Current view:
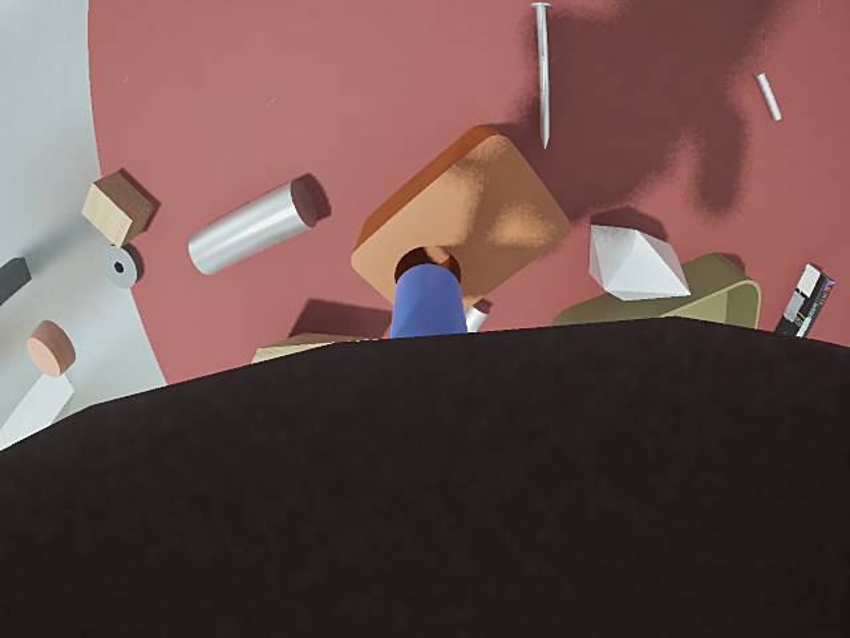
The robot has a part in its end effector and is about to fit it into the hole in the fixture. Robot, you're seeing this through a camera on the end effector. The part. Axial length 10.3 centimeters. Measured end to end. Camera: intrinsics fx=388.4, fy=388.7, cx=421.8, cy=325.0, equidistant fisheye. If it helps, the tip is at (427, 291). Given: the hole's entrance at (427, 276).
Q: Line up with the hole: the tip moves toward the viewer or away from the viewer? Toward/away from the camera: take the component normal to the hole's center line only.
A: Away
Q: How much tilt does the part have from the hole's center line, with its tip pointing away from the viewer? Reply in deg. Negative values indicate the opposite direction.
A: 0
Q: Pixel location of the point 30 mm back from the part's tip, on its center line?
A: (429, 333)
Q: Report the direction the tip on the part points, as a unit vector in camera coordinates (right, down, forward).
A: [-0.01, -0.57, 0.82]
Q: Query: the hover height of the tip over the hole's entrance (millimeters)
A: 15.4 mm
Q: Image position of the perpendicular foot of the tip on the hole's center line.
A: (428, 293)
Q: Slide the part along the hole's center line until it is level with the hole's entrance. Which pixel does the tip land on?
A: (426, 274)
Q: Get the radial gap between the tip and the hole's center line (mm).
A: 1.3 mm
